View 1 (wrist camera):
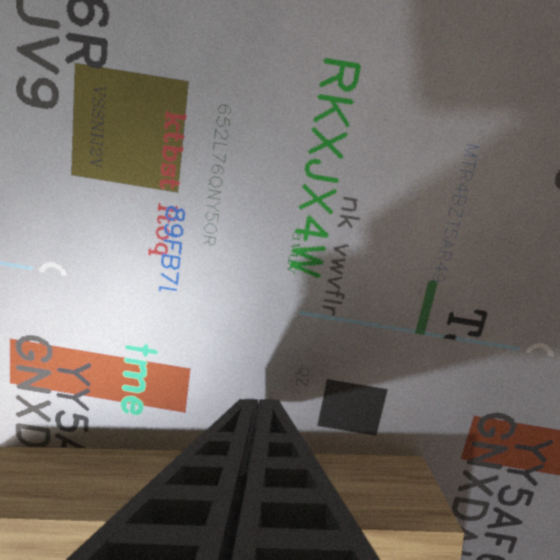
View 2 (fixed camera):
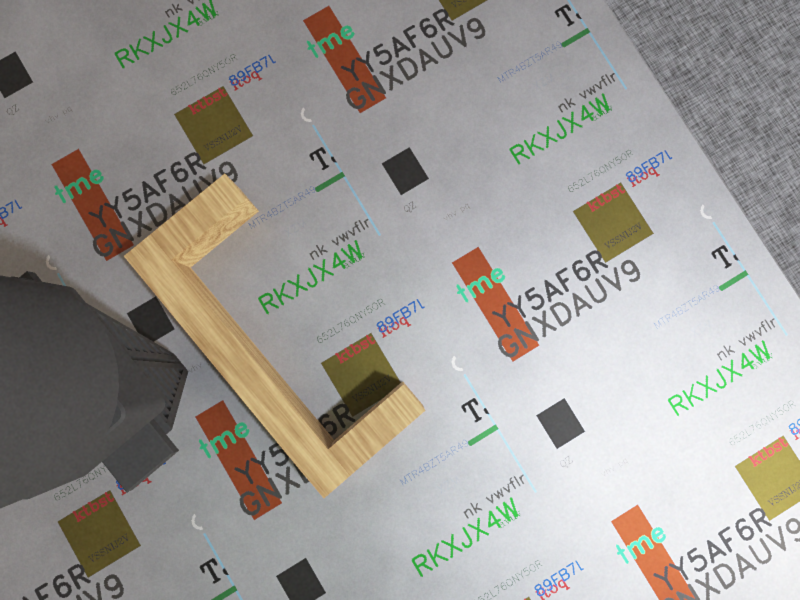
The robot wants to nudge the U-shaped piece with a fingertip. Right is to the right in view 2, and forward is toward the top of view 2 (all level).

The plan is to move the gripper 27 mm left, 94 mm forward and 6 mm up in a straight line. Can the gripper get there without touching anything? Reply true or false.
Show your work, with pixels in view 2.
Path of the gripper's tip: (171, 370) to (120, 187)
Height above the table: 12 mm to 19 mm
After 37 mm, a finger hits the U-shaped piece at (140, 275).
Answer: false
